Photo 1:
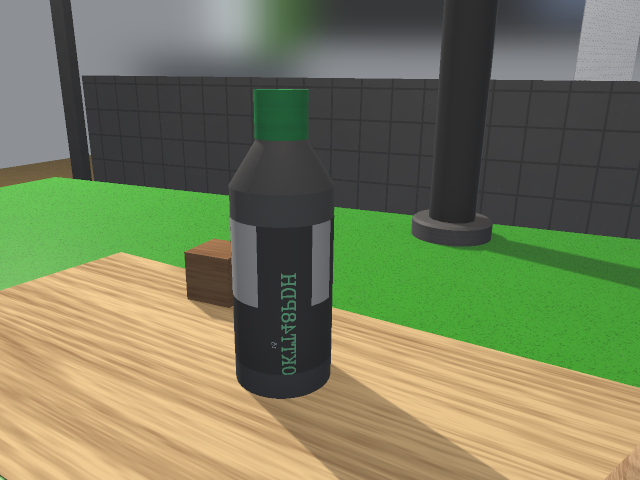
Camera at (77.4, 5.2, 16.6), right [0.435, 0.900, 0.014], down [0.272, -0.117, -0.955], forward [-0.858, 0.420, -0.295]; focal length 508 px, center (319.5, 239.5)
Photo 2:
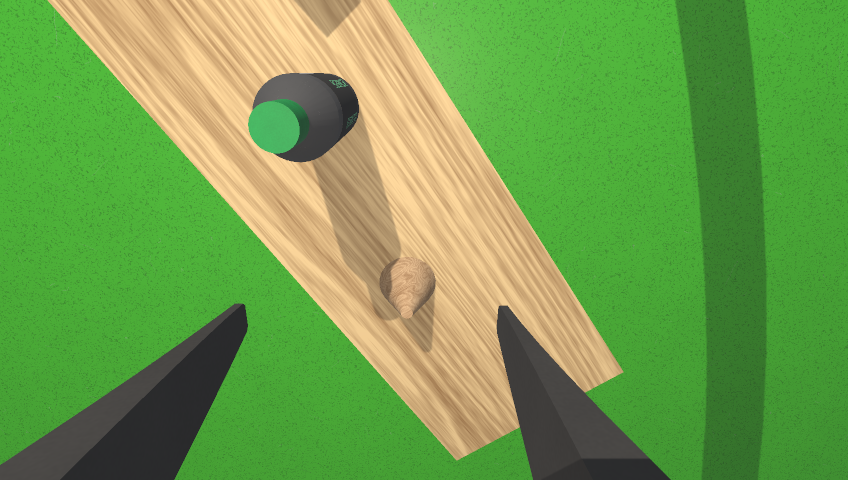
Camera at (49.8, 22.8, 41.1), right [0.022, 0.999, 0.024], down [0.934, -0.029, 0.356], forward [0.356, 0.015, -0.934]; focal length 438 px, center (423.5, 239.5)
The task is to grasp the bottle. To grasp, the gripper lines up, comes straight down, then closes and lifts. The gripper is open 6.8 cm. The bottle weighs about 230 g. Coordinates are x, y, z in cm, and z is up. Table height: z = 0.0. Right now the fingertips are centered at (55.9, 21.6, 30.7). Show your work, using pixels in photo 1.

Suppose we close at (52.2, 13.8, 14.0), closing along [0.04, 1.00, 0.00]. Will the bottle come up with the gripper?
Open fingertips: (187, 136) and (316, 133)
Their height above the table: 14.0 cm
Way in: clear.
The fingers overlap it by 2.3 cm from their tips.
Width at the pads: 2.9 cm
Once gripped, the pads press on it head-on.
Weight: about 230 g
Center of mass: (282, 264), 0.1 cm horizontally from the middle of where it's gripped
The pads can hold that.
Answer: Yes
